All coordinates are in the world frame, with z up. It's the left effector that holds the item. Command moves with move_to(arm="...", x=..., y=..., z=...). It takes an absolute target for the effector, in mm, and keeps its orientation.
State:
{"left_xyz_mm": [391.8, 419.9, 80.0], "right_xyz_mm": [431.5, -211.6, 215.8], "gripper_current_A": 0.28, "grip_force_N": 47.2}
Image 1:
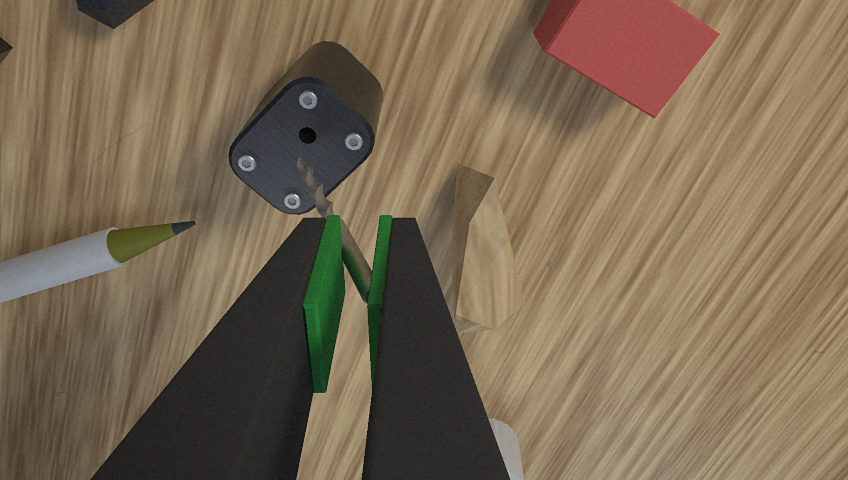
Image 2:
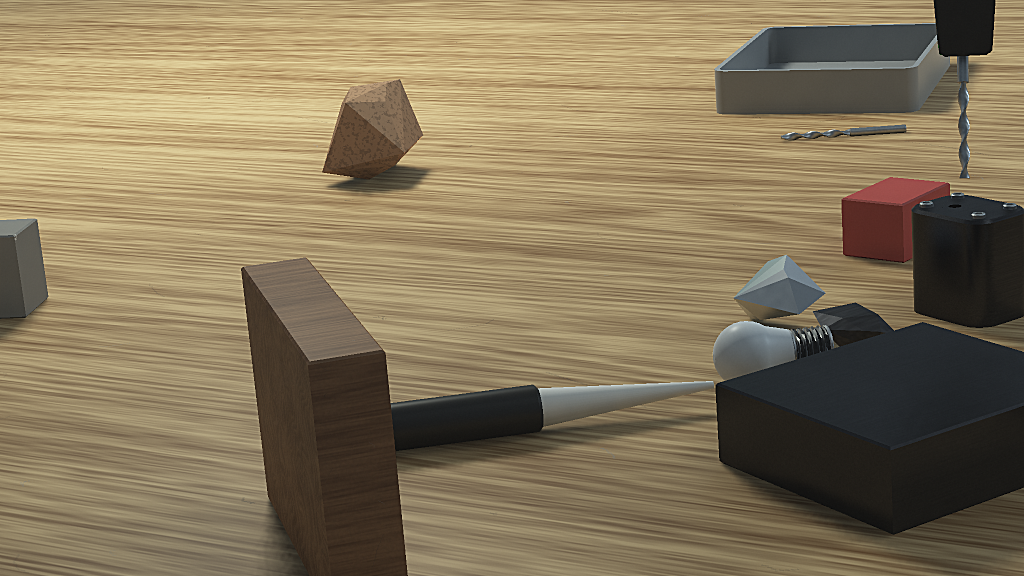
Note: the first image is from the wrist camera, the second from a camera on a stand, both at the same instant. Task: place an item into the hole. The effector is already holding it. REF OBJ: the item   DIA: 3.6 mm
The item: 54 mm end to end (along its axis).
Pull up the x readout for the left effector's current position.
391.8 mm
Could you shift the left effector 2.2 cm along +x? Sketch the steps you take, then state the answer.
Now at [391.8, 419.9, 80.0]
Move by [22.0, 0.0, 0.0]
x: 391.8 + 22.0 = 413.8
y: 419.9 + 0.0 = 419.9
z: 80.0 + 0.0 = 80.0
So: move_to(arm="left", x=413.8, y=419.9, z=80.0)
